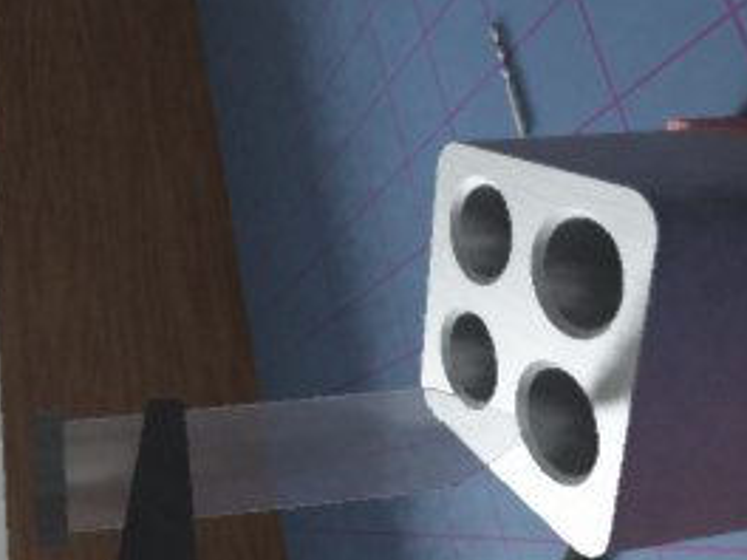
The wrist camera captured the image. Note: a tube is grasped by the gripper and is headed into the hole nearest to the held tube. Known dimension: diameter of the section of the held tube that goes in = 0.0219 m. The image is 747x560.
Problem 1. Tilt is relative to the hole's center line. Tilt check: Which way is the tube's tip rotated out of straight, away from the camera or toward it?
The tip is rotated 2° toward the camera.
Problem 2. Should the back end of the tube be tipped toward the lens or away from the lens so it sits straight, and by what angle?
Toward the lens, 2°
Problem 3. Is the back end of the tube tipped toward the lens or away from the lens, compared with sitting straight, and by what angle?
Away from the lens, 2°
